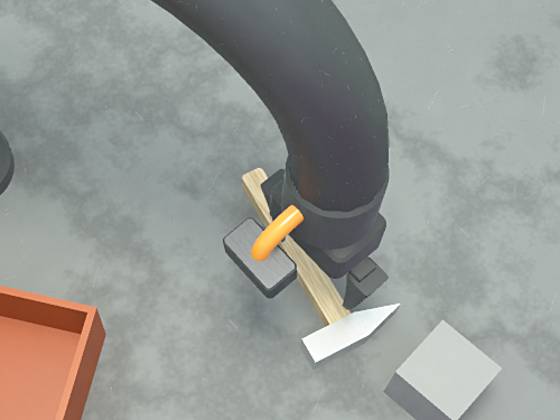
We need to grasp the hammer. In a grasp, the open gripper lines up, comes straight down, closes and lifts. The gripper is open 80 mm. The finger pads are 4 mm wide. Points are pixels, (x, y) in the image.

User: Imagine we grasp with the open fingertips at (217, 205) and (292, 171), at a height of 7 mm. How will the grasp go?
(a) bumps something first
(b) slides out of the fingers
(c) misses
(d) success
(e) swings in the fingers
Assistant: e
